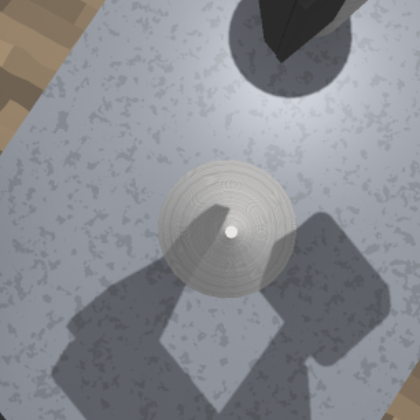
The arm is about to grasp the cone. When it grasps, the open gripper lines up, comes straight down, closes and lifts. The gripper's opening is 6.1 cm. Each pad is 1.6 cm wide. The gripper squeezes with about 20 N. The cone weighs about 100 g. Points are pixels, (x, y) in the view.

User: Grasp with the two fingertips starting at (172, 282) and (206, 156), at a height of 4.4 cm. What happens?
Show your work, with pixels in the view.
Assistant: Way in: clear.
The fingers overlap it by 1.1 cm from their tips.
They meet a corner or a slope.
That's too steep for friction to hold.
Answer: It slips out as the fingers close.
